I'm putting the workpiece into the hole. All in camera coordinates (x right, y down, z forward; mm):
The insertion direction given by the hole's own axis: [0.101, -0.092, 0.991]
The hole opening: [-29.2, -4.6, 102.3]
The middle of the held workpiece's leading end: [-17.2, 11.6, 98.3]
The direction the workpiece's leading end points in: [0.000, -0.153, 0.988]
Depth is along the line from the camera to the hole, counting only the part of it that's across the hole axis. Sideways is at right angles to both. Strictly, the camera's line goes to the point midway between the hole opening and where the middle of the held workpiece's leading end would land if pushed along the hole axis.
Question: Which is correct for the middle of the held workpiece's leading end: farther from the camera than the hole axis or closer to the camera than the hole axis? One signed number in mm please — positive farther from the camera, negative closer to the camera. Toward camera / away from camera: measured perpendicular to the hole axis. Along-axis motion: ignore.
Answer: -6.1
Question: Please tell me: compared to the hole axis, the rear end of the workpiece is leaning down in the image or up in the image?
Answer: Down
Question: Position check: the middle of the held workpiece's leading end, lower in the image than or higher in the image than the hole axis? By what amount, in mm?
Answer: Lower, 19.2 mm
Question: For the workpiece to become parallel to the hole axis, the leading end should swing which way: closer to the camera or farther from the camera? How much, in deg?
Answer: Closer, 4°
